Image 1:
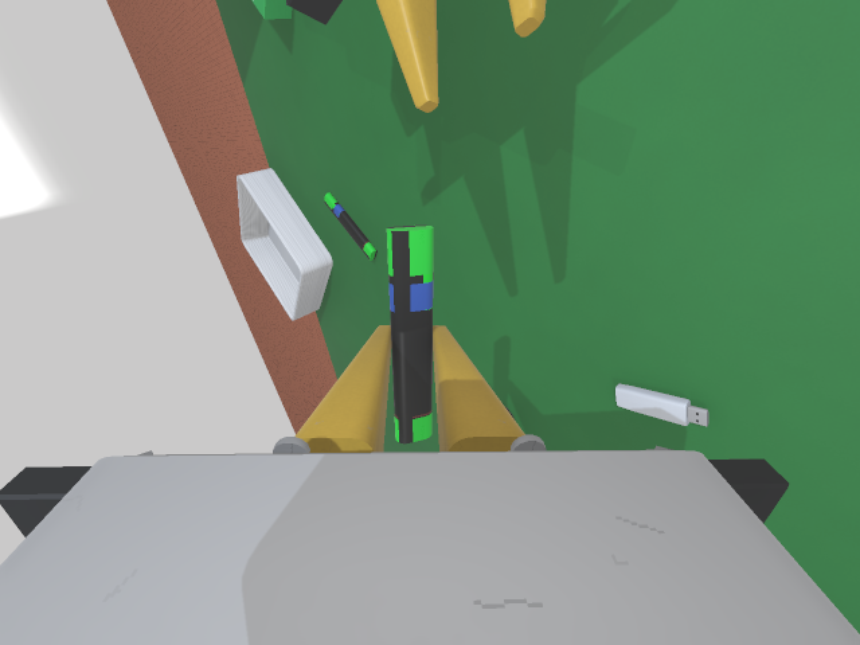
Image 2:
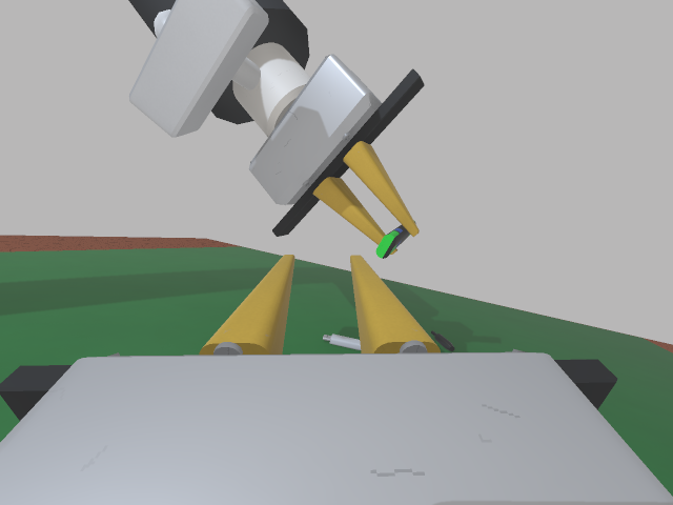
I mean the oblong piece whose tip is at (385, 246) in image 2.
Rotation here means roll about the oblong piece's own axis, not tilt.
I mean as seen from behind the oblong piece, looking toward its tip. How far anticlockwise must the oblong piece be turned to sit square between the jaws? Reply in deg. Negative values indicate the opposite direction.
18
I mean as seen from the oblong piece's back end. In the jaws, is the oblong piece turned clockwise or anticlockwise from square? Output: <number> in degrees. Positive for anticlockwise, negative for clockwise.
-18
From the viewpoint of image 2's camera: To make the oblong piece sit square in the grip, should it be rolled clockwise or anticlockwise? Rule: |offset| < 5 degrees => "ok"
Clockwise
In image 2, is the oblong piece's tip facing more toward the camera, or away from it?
Toward
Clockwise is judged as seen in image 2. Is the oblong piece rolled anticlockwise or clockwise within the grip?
Anticlockwise
